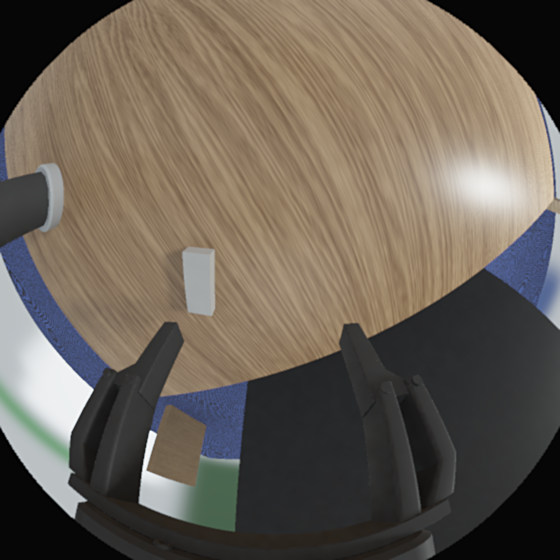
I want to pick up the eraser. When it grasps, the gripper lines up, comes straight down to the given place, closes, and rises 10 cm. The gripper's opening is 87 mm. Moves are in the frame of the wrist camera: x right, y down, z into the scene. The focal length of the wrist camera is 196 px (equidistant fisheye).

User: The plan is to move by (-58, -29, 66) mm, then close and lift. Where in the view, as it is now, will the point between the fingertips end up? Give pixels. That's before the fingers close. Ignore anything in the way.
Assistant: (201, 280)

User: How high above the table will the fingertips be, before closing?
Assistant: 5 mm

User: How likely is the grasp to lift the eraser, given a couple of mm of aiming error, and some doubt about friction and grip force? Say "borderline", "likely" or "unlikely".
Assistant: likely
